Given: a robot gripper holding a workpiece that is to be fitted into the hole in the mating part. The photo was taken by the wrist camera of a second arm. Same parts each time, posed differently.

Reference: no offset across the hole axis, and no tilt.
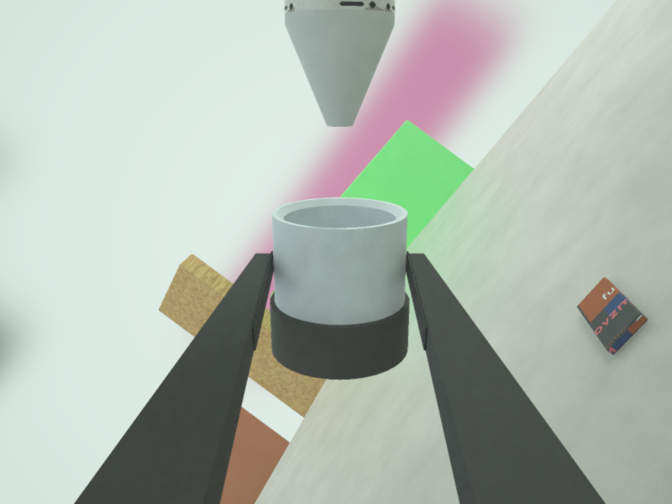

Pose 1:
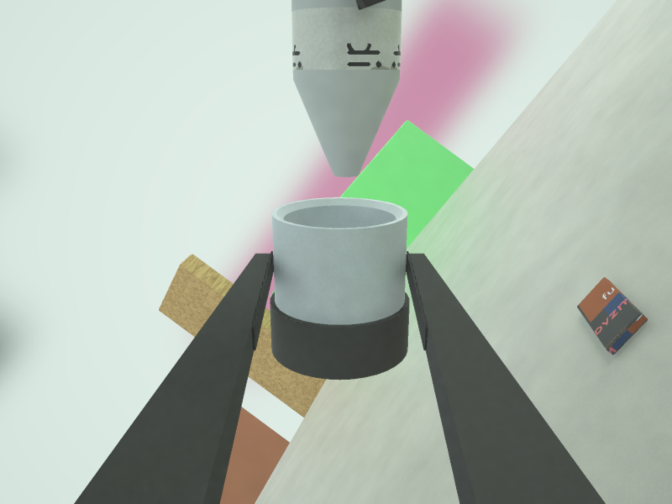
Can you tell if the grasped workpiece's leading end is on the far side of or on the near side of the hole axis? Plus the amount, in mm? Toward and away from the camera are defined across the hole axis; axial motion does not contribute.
far side, 0.3 mm
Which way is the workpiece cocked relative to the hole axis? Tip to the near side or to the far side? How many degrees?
0°
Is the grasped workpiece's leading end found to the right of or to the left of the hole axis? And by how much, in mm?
right, 1.8 mm
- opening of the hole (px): (339,211)
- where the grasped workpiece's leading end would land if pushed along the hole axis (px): (345,211)

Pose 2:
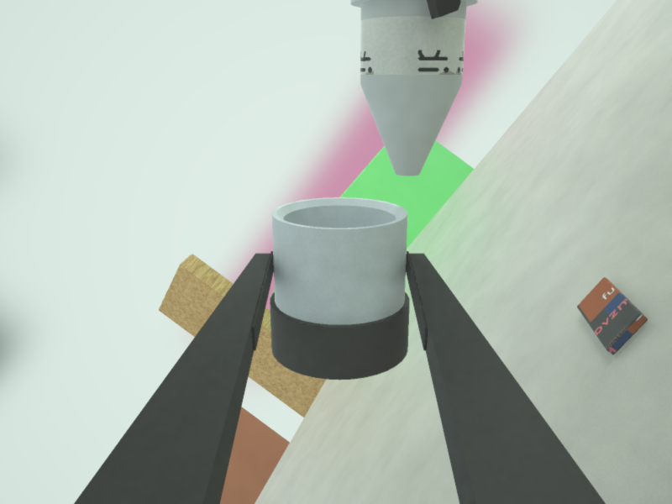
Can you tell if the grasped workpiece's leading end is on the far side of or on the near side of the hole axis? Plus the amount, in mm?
far side, 10.4 mm
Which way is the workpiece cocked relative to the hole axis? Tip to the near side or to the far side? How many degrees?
0°
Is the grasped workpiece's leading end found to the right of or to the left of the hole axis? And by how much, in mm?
right, 19.6 mm
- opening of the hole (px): (339,211)
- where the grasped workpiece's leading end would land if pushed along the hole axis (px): (406,204)

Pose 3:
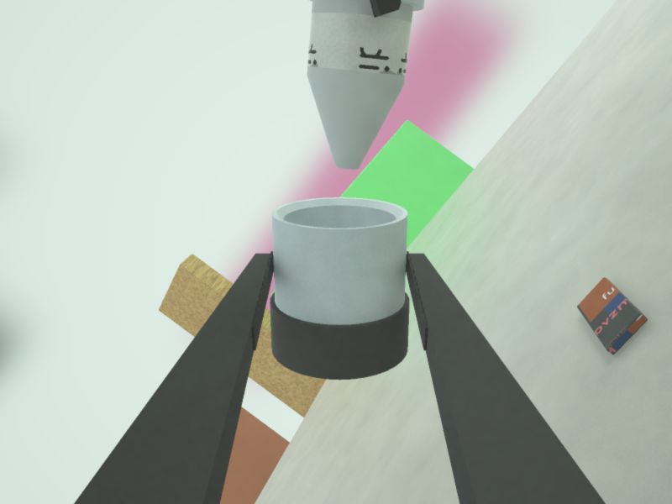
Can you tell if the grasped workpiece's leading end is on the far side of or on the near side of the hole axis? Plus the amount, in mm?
far side, 15.2 mm
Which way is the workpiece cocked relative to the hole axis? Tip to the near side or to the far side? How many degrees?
0°
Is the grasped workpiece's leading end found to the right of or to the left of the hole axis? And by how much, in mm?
right, 2.2 mm
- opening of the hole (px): (339,211)
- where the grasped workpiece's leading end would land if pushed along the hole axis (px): (347,200)

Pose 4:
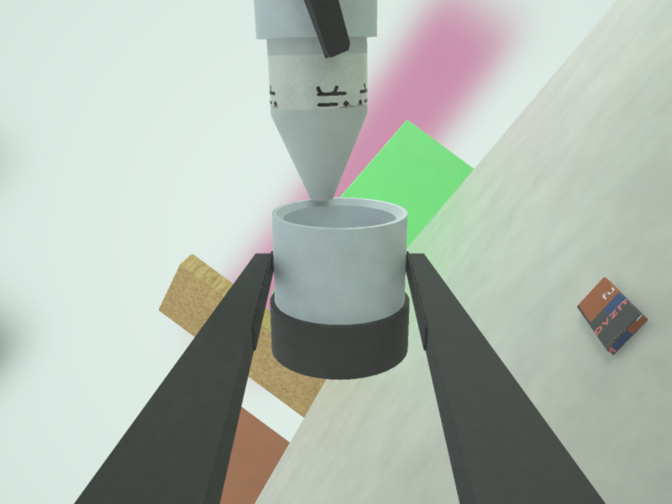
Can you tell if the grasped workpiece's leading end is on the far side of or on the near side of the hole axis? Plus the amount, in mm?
far side, 15.0 mm
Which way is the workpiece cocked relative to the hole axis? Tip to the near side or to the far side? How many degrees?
far side, 2°
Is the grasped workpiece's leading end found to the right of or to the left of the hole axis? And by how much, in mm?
left, 5.4 mm
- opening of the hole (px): (339,211)
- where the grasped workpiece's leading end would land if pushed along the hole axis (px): (321,200)

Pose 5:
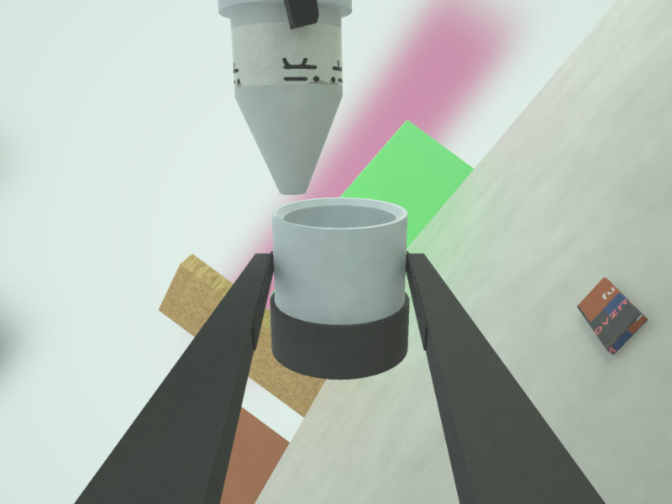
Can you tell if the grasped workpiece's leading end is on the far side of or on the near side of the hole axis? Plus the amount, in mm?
near side, 3.4 mm
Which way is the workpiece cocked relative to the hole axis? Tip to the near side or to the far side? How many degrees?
near side, 4°
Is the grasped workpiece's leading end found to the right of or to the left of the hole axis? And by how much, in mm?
left, 13.2 mm
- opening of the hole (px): (339,211)
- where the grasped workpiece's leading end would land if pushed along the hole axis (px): (293,214)

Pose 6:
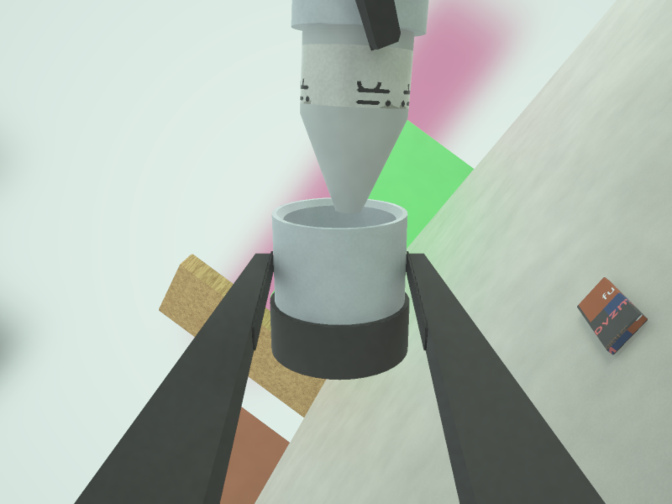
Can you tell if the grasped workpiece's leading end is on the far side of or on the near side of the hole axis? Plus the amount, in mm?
near side, 5.5 mm
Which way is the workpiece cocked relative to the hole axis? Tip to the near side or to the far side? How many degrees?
near side, 2°
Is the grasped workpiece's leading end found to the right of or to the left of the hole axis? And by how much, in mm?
right, 2.5 mm
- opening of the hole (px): (339,211)
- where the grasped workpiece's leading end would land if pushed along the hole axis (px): (348,216)
